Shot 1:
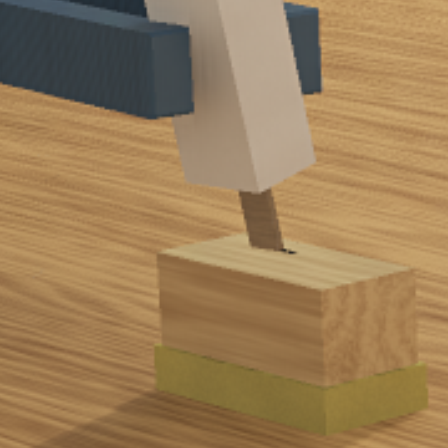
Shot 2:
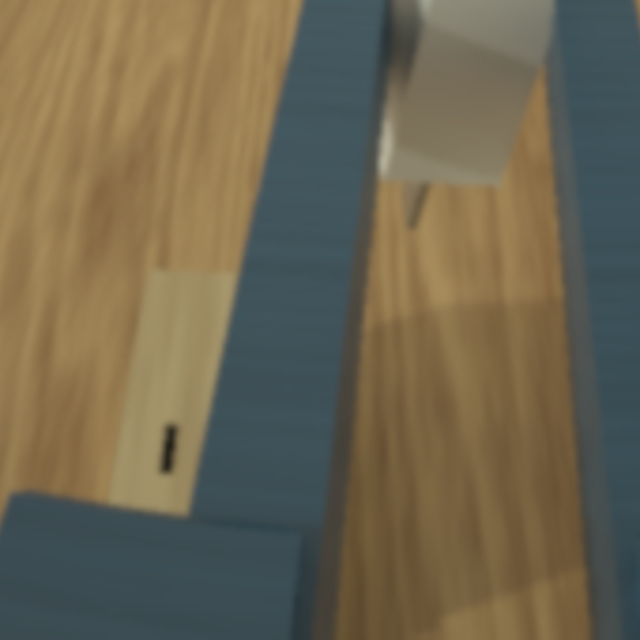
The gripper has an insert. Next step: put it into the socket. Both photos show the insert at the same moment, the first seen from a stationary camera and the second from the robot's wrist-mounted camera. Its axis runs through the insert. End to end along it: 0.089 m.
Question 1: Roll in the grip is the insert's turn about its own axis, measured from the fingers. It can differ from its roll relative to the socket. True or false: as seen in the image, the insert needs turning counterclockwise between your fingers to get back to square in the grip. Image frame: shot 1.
False
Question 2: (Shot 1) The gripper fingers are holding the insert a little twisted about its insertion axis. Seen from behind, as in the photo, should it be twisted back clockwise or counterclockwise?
Clockwise
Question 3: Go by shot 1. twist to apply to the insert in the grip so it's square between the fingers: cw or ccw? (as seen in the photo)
cw
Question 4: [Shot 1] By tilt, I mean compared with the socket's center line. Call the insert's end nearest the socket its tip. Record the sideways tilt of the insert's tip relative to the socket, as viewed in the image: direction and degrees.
Right, 8.9°
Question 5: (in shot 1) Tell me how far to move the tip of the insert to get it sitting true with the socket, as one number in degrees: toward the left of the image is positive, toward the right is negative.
8.9°
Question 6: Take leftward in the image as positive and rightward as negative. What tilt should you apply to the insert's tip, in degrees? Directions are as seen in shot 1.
8.9°
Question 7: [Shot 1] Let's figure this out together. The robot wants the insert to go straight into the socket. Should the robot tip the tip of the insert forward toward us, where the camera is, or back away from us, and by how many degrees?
Forward toward us, 7.9 degrees.
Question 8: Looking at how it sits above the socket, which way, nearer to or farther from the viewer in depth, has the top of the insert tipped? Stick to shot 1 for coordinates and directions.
Toward the viewer
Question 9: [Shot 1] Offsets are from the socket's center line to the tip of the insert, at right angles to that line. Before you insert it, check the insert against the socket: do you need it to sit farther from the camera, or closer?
Farther
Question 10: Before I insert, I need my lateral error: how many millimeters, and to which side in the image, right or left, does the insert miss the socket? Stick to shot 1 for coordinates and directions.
2.6 mm, left
